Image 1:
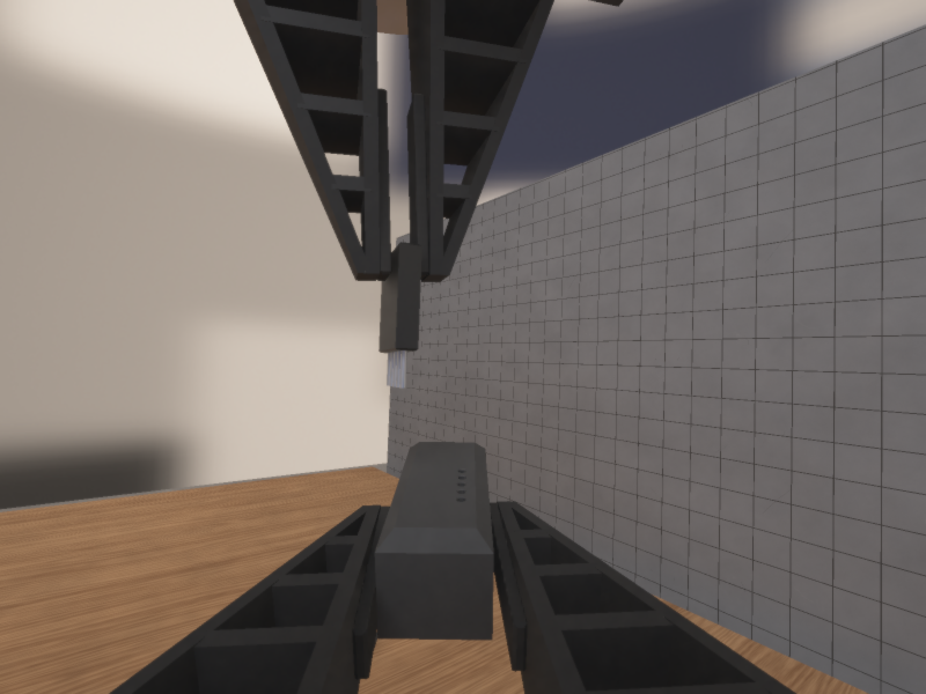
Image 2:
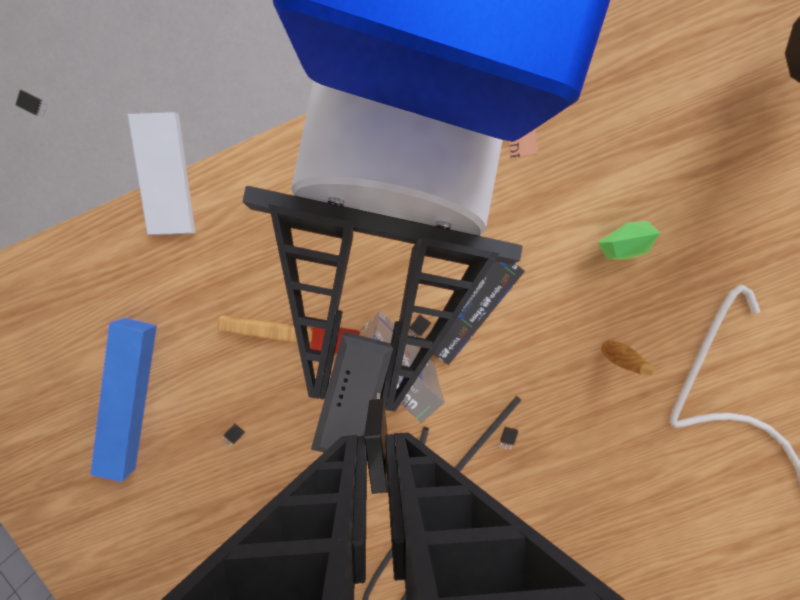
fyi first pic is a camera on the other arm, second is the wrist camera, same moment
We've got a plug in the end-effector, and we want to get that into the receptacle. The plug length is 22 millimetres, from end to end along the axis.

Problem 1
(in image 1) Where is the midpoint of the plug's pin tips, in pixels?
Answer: (395, 386)

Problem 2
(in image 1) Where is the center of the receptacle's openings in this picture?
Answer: (461, 484)

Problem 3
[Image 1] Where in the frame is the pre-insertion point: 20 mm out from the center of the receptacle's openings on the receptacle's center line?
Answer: (461, 369)

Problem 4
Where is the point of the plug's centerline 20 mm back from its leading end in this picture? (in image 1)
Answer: (400, 266)

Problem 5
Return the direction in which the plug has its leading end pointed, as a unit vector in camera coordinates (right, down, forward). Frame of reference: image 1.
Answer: [-0.03, 1.00, -0.06]

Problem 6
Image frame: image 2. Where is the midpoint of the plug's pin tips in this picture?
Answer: (380, 412)

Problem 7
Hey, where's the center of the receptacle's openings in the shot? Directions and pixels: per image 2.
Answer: (343, 388)

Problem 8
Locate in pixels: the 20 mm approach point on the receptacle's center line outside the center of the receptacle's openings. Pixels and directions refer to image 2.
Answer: (339, 407)

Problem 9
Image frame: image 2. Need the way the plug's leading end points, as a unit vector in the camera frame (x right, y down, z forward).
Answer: [-0.01, -0.22, 0.98]

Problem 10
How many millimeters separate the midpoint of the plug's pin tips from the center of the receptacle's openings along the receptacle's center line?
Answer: 17.2 mm

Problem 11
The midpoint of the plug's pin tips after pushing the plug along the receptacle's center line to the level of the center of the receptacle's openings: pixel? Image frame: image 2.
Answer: (377, 395)

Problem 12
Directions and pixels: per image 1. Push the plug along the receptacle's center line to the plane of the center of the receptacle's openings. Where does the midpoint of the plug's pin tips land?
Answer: (398, 484)

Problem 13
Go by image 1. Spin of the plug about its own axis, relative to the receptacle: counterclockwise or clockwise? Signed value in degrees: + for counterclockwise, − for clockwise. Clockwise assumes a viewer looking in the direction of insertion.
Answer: +22

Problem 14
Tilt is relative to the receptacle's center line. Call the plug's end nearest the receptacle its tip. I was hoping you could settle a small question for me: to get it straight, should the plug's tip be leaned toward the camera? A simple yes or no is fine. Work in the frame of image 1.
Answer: No

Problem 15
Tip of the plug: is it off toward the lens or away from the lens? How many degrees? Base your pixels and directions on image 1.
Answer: Toward the lens, 13°

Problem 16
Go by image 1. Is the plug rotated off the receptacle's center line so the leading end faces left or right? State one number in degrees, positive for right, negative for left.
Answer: -3

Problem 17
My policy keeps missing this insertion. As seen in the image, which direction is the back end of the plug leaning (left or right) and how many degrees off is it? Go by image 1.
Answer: Right, 3 degrees

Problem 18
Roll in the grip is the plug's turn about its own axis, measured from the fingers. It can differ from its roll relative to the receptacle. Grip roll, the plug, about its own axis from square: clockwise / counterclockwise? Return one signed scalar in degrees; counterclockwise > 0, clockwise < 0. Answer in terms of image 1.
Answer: +5

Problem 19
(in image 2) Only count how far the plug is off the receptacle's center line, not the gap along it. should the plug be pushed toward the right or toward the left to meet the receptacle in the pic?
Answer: toward the left

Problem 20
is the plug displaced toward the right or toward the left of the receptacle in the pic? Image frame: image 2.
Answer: toward the right

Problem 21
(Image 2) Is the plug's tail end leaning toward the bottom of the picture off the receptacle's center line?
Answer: Yes
